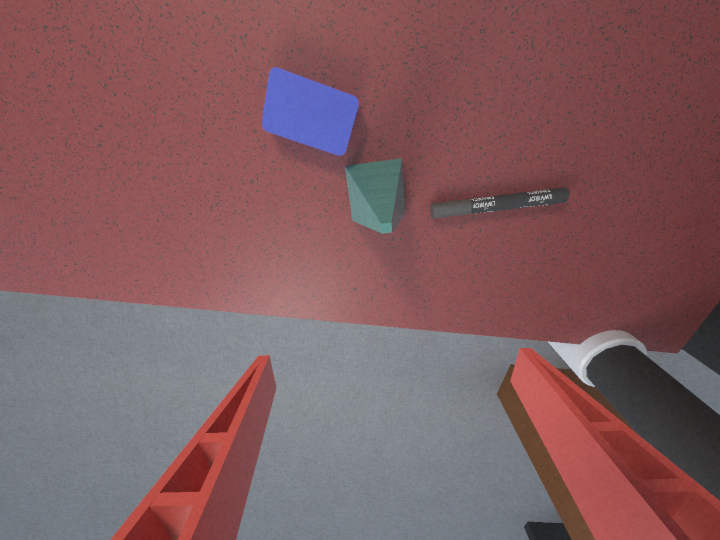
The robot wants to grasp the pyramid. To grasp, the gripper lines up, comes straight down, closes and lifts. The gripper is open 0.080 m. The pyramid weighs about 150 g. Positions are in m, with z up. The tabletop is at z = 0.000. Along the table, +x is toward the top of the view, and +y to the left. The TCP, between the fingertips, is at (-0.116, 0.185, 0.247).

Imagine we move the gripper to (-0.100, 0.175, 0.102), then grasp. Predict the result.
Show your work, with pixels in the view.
Open fingertips: (332, 208) and (439, 205)
Their height above the table: 0.102 m
Way in: clear.
The fingers overlap it by 0.021 m from their tips.
Width at the pads: 0.016 m
Once gripped, the pads press on it about 15° from head-on.
Weight: about 150 g
Center of mass: (378, 198), 0.005 m horizontally from the middle of where it's gripped
The pads can hold that.
Answer: It's held firmly, and lifts cleanly.

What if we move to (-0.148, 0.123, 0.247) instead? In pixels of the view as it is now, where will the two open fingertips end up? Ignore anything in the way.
(447, 433) and (656, 427)

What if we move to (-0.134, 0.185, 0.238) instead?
(285, 388) and (492, 383)

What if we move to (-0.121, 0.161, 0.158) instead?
(350, 266) and (481, 263)

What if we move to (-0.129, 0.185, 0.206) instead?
(298, 326) and (466, 321)
